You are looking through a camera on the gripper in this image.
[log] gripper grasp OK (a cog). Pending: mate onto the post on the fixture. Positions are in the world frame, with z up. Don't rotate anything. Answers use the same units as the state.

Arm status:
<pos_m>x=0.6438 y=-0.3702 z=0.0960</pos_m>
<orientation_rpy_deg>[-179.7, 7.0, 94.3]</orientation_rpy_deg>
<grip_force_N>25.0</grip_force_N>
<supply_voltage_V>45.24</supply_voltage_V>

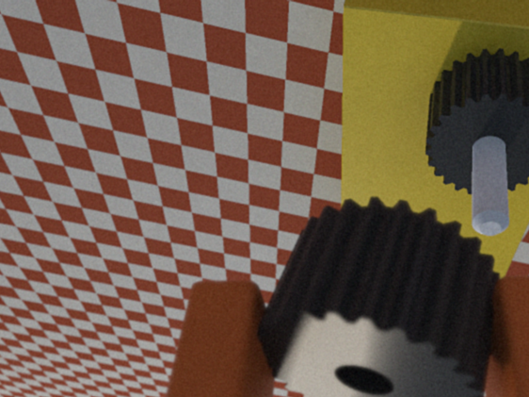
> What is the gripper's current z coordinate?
0.0960 m

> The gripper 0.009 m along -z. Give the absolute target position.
x=0.6438 y=-0.3702 z=0.0870

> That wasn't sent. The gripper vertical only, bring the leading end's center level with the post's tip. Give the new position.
x=0.6438 y=-0.3702 z=0.0697
